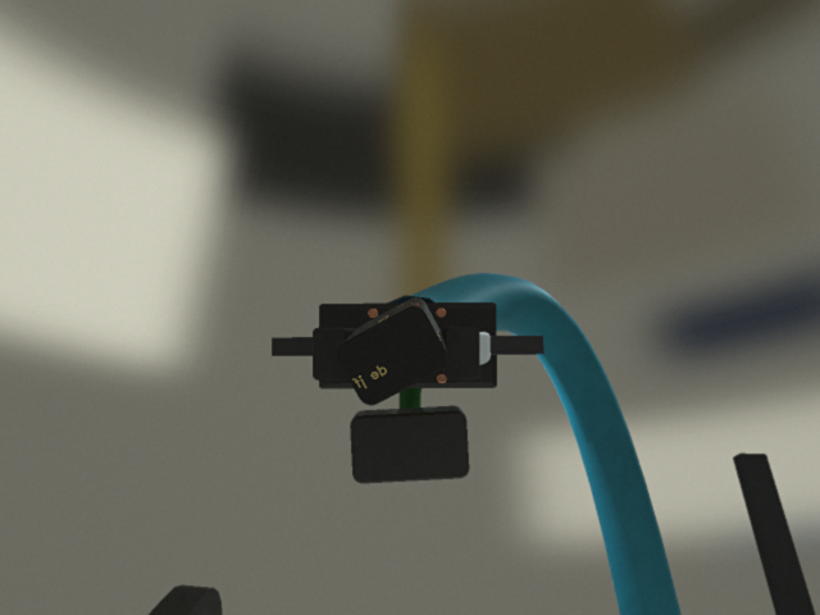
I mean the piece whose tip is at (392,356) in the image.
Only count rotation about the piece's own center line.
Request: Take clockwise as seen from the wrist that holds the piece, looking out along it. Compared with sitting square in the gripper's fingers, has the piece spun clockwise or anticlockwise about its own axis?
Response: Clockwise
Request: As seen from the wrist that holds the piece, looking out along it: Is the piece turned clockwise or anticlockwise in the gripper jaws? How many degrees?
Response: Clockwise, 28 deg
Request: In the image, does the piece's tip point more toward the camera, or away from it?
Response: Toward
